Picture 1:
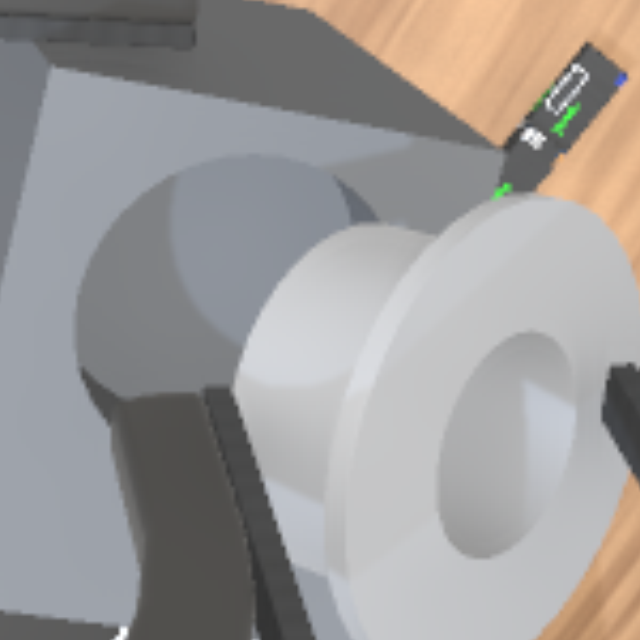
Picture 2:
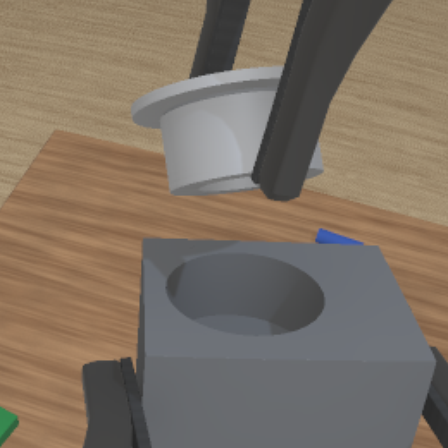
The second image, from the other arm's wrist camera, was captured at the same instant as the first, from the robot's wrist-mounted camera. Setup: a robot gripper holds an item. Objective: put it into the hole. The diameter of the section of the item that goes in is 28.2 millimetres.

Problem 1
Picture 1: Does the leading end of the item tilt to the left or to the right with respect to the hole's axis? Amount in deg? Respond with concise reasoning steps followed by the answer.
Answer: Leading end at [347, 395]
10 mm back along its center line: [444, 426]
If it were straight, that would be at [384, 444]
The difference has a component of 65.6 px to the right
At about 12.26 px/mm, that's 65.6 / 12.26 = 5.4 mm
Its tail end leans asin(5.4 / 10) = 33° that way, so its leading end points to the left
Final answer: Left, 33 degrees
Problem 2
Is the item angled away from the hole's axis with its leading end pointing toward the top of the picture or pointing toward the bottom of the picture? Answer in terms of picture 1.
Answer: Down
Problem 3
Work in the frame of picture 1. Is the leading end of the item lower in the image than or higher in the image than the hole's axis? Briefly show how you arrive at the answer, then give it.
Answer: Leading end at [347, 395], hole at [241, 318]
Gap along the axis ≈ 20.6 mm
Pushed straight in, it lands at [281, 310]
Its miss has a component of 6.8 px toward the top of the picture
Scale that way ≈ 10.6 px/mm
Offset = 6.8 / 10.6 = 0.6 mm
Final answer: Higher
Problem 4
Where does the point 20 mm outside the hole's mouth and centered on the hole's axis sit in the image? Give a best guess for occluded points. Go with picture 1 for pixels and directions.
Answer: [301, 402]
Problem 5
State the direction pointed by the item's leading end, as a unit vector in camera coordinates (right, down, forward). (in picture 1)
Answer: [-0.60, -0.15, 0.79]
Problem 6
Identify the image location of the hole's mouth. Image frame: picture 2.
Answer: [245, 291]
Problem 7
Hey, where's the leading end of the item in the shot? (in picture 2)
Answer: [247, 182]
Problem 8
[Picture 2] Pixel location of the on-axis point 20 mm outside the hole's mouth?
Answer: [256, 194]
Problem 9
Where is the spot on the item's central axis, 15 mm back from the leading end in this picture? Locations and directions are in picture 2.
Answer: [234, 102]
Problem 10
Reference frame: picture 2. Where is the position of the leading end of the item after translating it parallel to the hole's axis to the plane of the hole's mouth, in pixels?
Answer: [236, 281]
